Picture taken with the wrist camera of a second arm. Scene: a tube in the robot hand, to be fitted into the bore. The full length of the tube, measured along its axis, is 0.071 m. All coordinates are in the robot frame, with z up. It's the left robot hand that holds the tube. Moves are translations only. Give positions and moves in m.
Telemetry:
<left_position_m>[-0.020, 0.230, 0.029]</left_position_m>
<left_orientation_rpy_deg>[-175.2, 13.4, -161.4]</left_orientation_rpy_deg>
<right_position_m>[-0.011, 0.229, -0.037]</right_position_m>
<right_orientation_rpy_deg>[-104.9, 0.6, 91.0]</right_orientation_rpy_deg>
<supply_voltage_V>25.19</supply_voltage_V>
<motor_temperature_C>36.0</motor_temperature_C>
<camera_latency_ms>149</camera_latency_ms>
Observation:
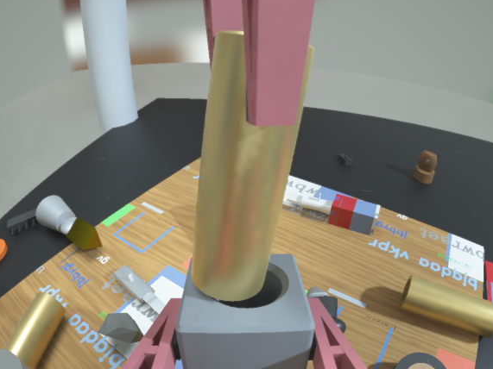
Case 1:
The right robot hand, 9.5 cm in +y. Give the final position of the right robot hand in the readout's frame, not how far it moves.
[-0.011, 0.324, -0.037]
